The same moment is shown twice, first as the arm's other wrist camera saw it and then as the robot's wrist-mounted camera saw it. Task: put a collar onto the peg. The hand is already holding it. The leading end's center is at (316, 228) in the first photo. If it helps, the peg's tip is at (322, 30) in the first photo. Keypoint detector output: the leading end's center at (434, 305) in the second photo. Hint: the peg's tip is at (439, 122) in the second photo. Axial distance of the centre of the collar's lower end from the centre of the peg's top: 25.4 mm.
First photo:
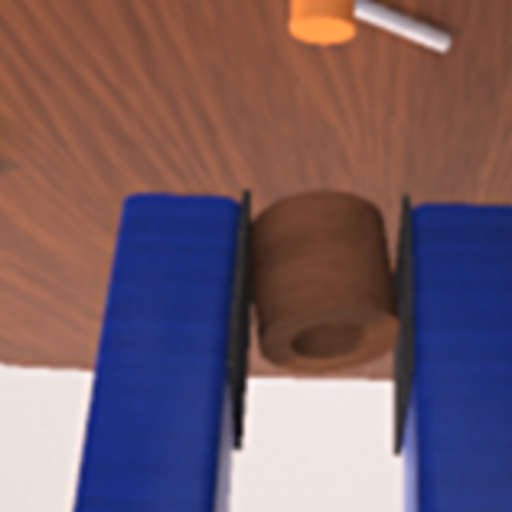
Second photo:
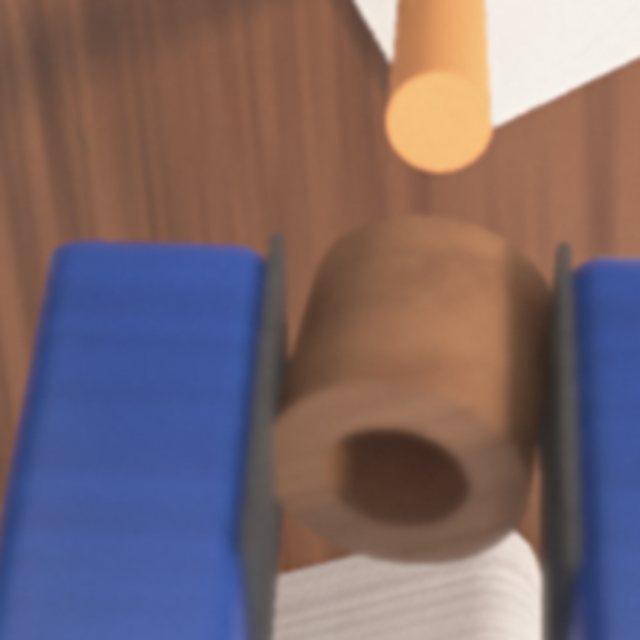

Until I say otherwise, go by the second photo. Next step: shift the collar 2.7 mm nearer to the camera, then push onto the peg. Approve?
No. Tilt the collar's back end 8° to the right and 19° nearer to the camera, pivoting on its leading end. Then make that move, and guide it straight on.
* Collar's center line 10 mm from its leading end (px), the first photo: (326, 305)
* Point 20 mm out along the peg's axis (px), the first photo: (316, 188)
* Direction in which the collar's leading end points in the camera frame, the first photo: [-0.12, -0.80, 0.58]
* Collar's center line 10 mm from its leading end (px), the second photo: (408, 422)
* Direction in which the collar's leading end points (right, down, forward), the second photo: [0.15, -0.65, 0.75]
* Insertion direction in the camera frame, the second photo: [0.00, -0.38, 0.93]
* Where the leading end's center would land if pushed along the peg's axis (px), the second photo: (437, 156)
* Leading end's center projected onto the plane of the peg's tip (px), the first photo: (323, 21)
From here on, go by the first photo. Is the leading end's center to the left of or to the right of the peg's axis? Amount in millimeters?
Right, 0.1 mm
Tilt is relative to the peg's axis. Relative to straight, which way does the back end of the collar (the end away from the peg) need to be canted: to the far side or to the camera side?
Far side
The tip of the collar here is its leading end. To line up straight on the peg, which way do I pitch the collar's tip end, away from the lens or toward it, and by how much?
Toward the lens, 19°
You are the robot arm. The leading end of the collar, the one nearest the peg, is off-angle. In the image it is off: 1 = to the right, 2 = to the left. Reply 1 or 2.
2
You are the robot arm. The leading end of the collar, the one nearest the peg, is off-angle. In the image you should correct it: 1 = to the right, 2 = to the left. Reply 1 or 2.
1
